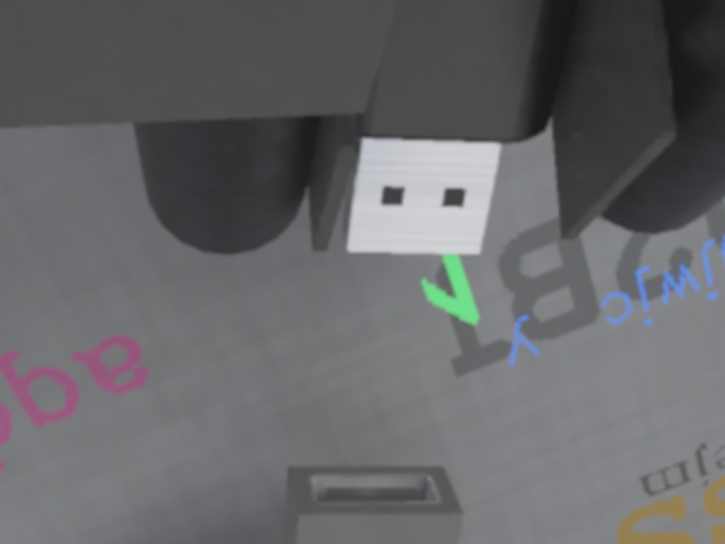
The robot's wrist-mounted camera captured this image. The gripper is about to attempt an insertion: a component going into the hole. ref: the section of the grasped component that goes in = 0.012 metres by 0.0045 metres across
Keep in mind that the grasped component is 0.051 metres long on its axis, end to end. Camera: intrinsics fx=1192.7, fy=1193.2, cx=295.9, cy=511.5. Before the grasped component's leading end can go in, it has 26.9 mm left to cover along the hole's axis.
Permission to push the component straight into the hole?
Not yet. Swing the component's rear end 10 degrees away from the camera, pivoting on its tip. Move the component 1 mm away from the camera. Then slide it straight in.
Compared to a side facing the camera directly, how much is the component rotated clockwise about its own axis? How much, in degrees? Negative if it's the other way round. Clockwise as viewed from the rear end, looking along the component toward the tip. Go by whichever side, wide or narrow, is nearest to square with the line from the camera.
-13
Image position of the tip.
x=410, y=241
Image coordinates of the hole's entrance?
x=374, y=489
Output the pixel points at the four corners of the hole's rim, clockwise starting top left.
x=310, y=476, x=428, y=476, x=438, y=502, x=317, y=502
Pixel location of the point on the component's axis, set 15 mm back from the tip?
x=436, y=78
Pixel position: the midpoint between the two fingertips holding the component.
x=434, y=113
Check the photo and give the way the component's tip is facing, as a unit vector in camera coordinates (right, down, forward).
[-0.07, 0.72, 0.69]
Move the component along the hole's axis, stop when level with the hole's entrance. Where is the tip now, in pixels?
x=378, y=495
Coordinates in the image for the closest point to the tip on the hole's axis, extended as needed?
x=405, y=236
